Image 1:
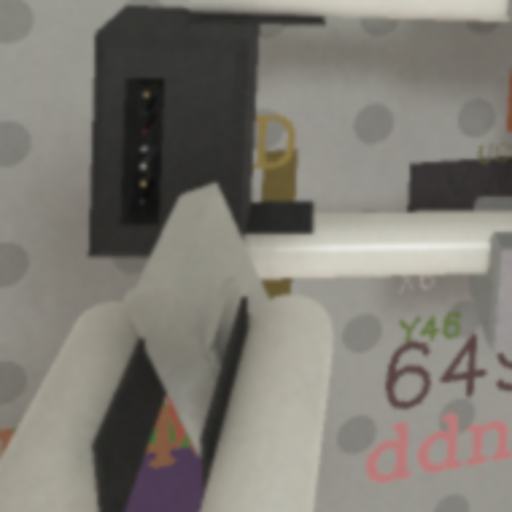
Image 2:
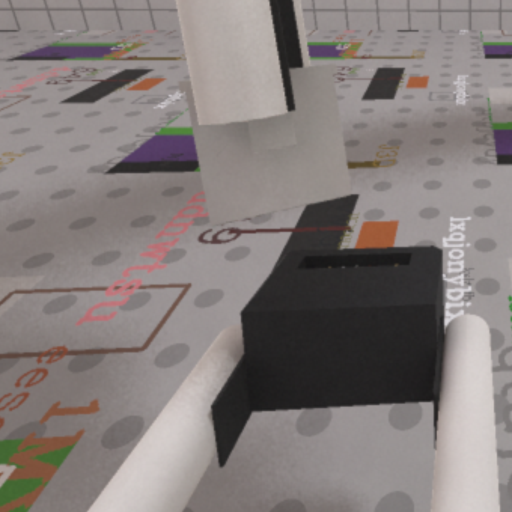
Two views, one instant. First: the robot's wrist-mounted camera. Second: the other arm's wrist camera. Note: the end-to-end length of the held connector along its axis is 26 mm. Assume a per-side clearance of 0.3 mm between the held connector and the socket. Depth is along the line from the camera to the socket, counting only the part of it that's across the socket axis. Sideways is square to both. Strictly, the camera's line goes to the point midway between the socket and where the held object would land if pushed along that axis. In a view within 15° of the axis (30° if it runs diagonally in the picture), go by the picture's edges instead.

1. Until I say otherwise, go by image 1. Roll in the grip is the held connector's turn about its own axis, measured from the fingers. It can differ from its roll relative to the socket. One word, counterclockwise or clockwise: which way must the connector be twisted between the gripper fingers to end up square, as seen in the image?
clockwise
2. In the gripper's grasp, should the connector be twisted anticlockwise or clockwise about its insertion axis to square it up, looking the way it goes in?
Clockwise
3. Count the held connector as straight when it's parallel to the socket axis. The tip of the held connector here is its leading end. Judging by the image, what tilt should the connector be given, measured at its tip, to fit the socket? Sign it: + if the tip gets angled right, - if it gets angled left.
-2°
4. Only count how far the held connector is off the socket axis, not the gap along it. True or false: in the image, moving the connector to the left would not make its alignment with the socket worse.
True
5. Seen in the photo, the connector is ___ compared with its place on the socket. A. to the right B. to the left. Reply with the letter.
A
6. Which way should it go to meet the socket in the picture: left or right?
Left
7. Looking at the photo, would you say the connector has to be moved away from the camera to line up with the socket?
No
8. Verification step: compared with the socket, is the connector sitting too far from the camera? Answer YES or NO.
YES
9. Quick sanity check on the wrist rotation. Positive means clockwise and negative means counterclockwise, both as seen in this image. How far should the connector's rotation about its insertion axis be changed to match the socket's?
24°
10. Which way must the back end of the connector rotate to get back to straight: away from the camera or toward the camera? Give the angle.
Toward the camera, 7°
